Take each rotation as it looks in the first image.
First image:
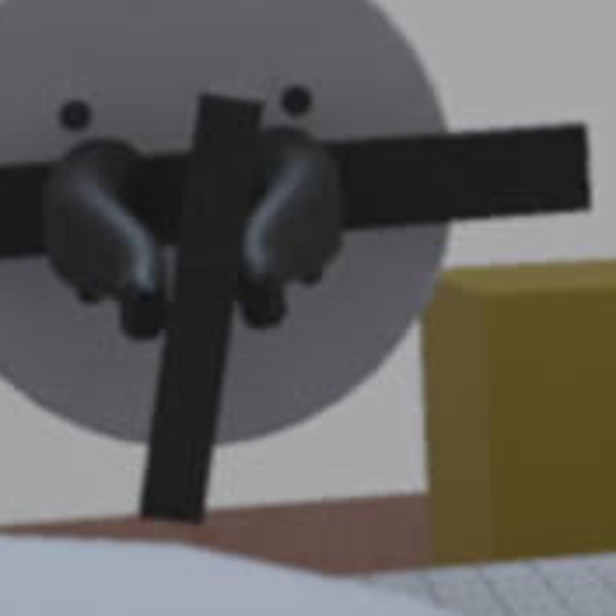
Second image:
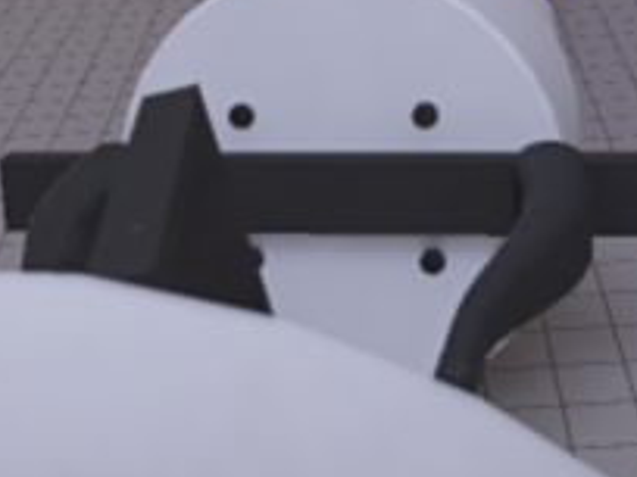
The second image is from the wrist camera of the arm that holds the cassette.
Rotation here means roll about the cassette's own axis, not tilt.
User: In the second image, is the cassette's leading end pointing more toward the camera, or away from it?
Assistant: Away
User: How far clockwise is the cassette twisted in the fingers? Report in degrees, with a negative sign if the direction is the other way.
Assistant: 13
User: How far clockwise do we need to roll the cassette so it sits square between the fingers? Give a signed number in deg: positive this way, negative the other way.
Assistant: -13
